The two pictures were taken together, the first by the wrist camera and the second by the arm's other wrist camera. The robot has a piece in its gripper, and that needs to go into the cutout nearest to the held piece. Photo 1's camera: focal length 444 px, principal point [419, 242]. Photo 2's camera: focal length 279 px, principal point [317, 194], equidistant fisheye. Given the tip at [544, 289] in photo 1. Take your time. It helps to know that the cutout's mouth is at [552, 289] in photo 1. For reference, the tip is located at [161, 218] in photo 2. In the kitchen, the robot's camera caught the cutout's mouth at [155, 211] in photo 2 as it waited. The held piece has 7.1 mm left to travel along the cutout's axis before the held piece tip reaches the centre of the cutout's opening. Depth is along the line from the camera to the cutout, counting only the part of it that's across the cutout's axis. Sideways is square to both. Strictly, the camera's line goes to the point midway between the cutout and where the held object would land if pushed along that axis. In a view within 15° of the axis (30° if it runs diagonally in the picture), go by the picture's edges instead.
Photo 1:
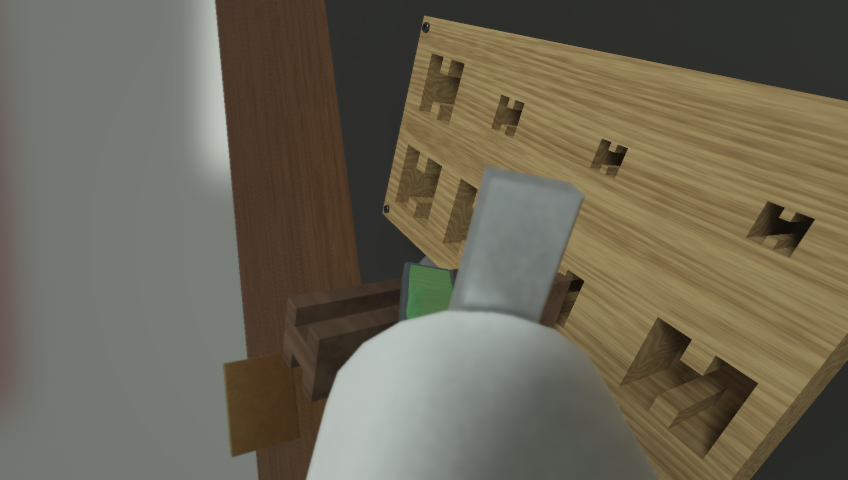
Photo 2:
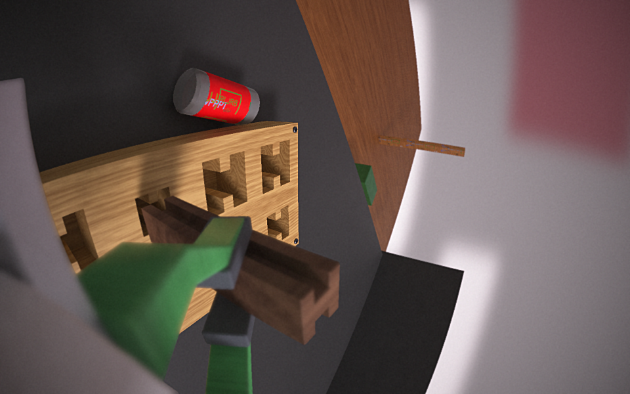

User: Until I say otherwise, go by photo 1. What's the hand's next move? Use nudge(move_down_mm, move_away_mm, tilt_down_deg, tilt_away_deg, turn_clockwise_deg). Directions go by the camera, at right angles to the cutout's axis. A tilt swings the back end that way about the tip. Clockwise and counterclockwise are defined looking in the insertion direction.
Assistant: nudge(0.7, 2.0, -3, 3, 3)
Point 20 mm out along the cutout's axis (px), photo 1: [517, 294]
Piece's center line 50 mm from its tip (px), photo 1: [446, 312]
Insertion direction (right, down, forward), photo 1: [0.83, -0.04, 0.55]
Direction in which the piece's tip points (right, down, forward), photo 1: [0.80, -0.09, 0.60]
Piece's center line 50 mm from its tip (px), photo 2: [216, 251]
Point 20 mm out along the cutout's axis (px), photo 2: [175, 220]
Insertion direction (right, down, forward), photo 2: [-0.87, -0.19, 0.46]
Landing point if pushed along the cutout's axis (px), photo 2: [155, 215]
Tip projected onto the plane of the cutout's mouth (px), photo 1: [556, 287]
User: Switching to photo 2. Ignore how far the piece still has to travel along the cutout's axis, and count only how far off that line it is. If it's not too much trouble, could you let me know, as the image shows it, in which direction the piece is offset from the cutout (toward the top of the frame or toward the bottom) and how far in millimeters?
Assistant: Toward the bottom of the frame, 2.1 mm
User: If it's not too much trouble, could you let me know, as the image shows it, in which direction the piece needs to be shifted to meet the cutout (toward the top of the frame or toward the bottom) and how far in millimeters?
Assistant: Toward the top of the frame, 2.1 mm
